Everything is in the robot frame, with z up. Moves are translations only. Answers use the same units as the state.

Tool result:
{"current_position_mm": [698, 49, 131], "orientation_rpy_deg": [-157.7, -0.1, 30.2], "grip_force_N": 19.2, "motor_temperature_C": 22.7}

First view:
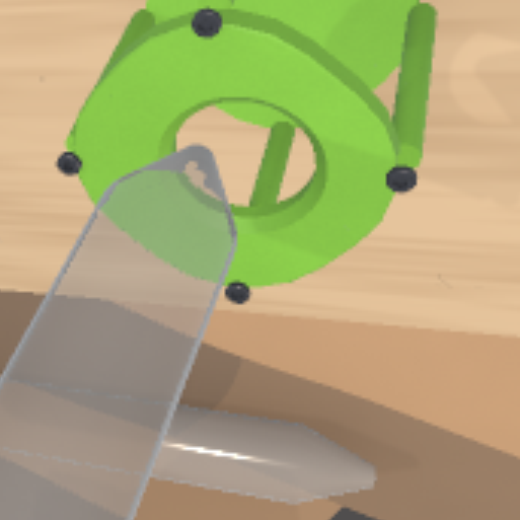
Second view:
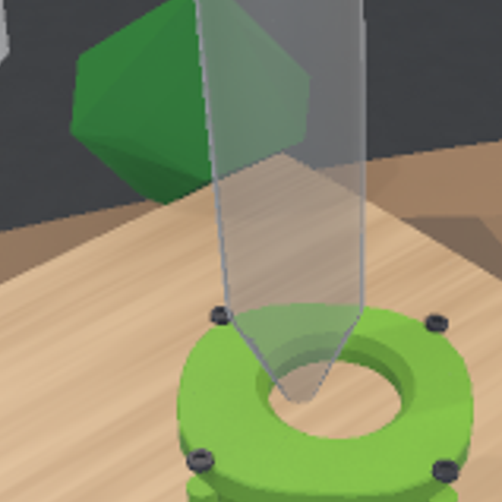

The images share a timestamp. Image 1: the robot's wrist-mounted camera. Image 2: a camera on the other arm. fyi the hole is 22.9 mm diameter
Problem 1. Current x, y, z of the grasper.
[698, 49, 131]
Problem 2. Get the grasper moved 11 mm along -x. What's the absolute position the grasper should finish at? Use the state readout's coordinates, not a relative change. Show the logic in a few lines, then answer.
Now at [698, 49, 131]
Move by [-11, 0, 0]
x: 698 - 11 = 687
y: 49 + 0 = 49
z: 131 + 0 = 131
So: [687, 49, 131]
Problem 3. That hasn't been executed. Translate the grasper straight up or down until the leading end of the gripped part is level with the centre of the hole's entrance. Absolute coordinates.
[698, 49, 131]
